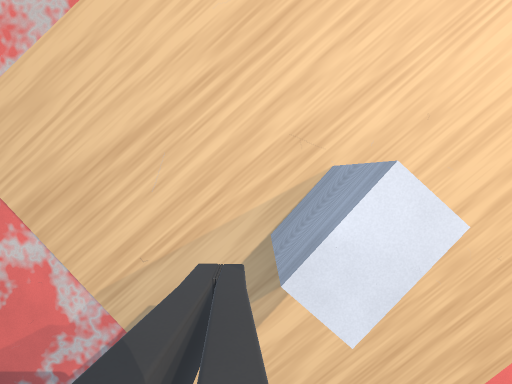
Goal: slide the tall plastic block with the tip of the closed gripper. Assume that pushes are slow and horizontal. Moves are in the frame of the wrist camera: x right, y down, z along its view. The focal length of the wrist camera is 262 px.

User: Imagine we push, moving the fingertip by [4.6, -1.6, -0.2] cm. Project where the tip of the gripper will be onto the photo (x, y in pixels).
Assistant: [328, 252]

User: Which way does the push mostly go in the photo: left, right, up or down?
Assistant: right

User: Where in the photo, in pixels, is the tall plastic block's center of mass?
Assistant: [340, 232]

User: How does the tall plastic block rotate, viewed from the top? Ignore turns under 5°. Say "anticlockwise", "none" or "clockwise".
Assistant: none

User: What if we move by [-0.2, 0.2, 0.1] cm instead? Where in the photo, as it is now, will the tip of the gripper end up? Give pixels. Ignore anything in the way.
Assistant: [217, 291]

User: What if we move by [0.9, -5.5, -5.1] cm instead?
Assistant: [228, 136]

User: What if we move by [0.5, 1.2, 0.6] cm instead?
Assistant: [233, 310]

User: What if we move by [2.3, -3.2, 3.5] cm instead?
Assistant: [270, 209]

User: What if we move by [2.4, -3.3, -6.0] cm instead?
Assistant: [298, 237]

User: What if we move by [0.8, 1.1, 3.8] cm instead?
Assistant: [243, 284]

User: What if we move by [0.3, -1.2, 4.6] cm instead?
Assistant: [236, 240]
